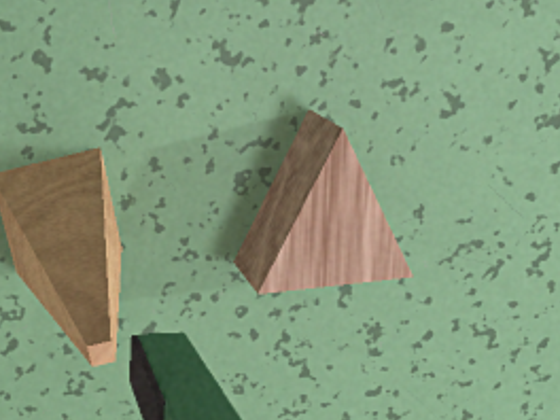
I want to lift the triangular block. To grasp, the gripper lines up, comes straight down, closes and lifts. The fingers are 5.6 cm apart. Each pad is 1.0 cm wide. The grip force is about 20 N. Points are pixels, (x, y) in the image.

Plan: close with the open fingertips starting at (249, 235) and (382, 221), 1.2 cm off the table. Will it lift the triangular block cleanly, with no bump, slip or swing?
Yes
